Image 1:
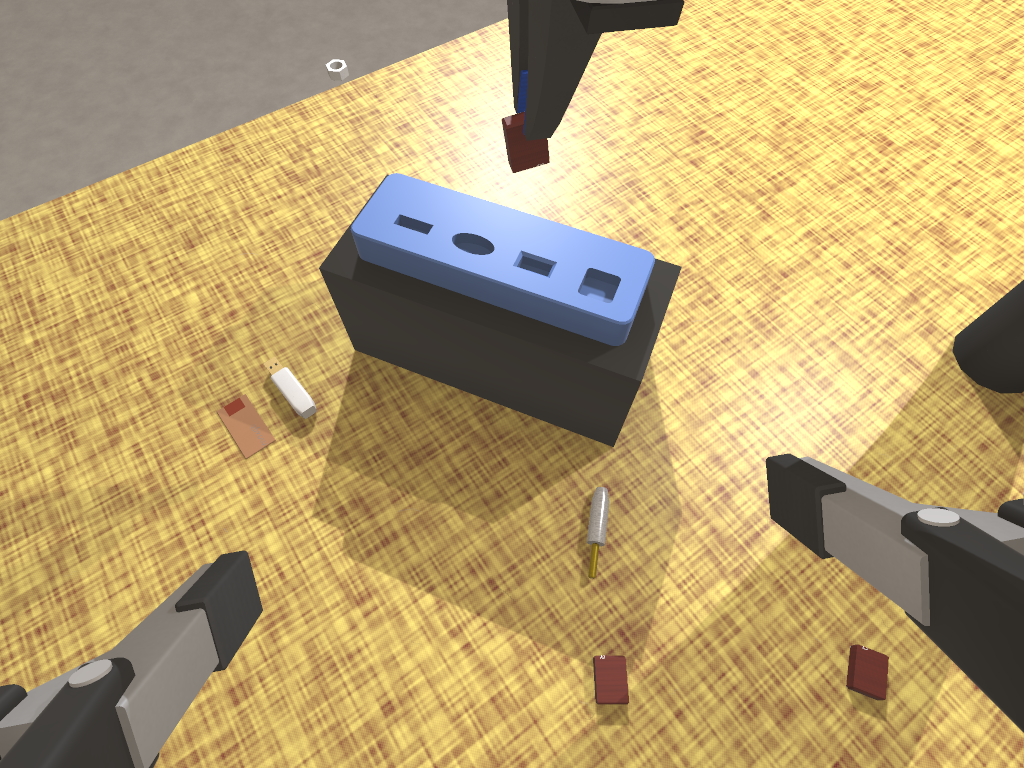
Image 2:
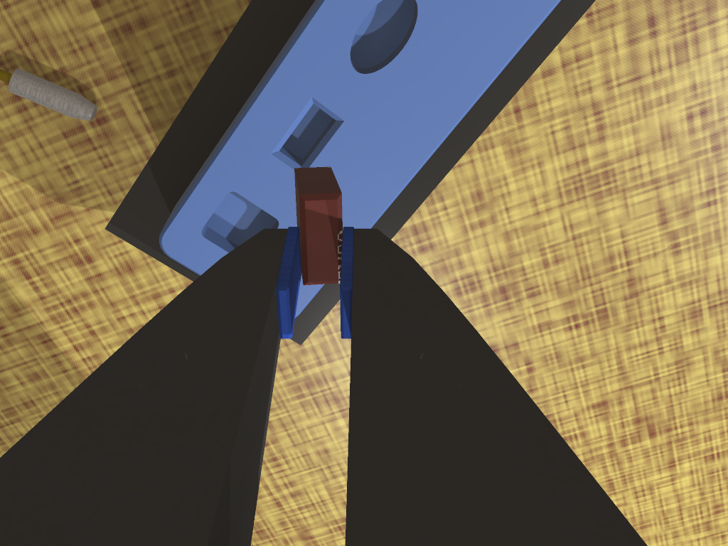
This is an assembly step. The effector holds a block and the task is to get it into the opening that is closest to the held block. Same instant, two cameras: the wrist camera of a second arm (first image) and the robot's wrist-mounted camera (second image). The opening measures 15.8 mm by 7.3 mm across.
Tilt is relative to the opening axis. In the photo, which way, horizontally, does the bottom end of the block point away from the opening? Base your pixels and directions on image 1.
Right

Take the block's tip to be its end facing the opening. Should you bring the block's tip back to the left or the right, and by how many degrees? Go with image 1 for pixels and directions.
The left, 8°

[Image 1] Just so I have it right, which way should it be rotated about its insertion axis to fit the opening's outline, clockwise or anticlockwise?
Clockwise

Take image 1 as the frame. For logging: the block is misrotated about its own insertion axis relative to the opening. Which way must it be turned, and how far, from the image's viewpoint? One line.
clockwise 38 degrees

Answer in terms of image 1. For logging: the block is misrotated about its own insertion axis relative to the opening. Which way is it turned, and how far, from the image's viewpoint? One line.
counterclockwise 38 degrees

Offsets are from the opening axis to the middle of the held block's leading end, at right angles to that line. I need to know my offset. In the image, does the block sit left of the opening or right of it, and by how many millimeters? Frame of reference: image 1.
Left of it, 5 mm

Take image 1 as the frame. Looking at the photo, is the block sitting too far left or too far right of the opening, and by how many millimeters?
Too far left, 5 mm

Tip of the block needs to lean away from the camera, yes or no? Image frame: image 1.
Yes

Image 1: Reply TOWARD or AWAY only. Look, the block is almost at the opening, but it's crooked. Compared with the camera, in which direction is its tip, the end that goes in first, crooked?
TOWARD

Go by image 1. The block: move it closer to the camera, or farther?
Closer
